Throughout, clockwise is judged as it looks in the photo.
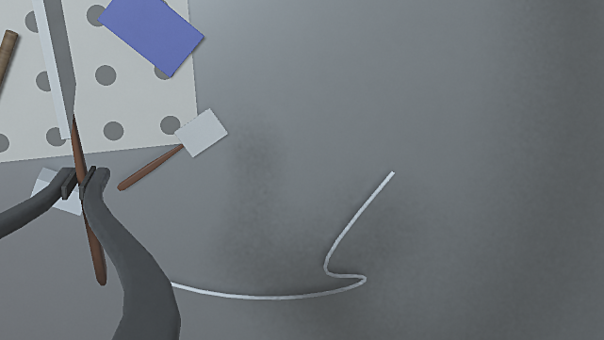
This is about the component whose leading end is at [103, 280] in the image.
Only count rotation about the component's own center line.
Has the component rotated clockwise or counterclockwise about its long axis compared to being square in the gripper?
counterclockwise
